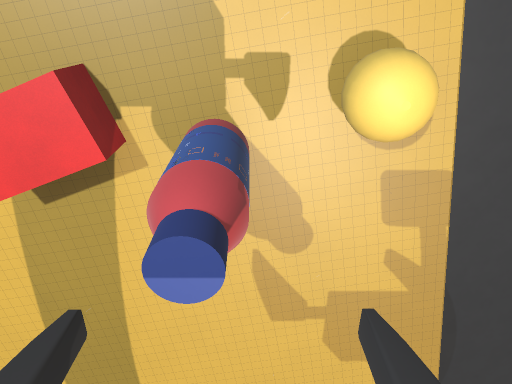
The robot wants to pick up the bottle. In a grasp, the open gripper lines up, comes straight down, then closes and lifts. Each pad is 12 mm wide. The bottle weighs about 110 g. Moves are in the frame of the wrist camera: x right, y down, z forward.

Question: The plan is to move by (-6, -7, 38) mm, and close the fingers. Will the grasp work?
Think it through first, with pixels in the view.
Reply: Open fingertips: (113, 272) and (318, 271)
Their height above the table: 100 mm
Way in: clear.
The fingers overlap it by 23 mm from their tips.
They meet a corner or a slope.
That's too steep for friction to hold.
Answer: No.

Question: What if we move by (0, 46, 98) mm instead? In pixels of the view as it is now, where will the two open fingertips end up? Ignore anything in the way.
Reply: (165, 338) and (311, 338)

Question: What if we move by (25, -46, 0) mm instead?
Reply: (165, 171) and (439, 172)

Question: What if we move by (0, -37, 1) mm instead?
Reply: (85, 200) and (358, 201)

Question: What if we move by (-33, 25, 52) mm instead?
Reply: (66, 334) and (253, 333)

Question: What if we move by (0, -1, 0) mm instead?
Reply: (84, 317) and (359, 316)

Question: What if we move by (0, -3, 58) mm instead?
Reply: (143, 270) and (324, 270)
